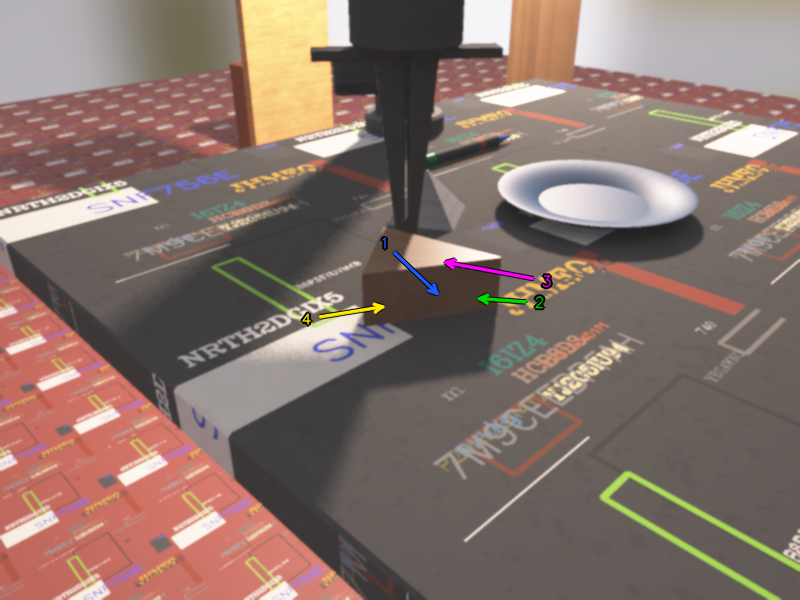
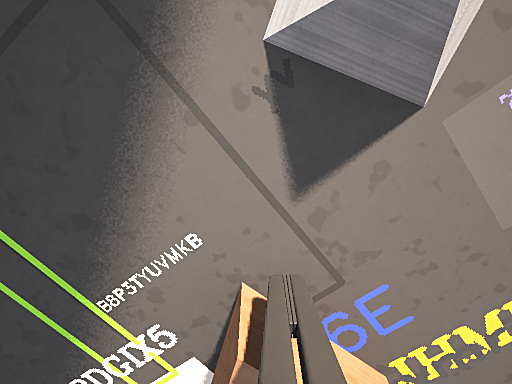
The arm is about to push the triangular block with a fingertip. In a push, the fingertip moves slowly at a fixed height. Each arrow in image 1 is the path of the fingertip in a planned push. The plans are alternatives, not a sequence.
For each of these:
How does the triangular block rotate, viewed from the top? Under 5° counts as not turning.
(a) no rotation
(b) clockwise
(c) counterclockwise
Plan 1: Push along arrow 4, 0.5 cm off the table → c
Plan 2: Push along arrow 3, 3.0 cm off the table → c
